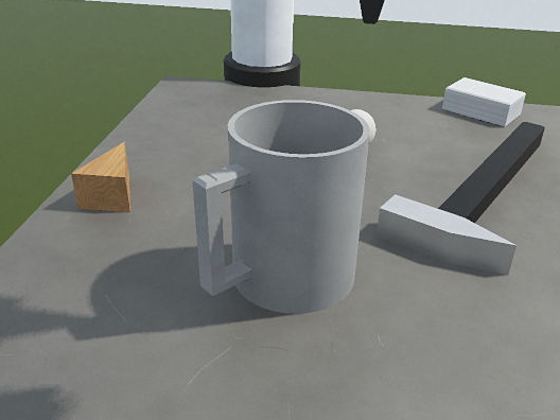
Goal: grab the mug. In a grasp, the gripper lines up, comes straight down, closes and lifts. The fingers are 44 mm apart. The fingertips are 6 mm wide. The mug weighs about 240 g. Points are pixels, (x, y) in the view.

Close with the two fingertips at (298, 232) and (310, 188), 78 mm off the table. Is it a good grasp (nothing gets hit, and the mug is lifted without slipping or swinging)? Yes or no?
Yes
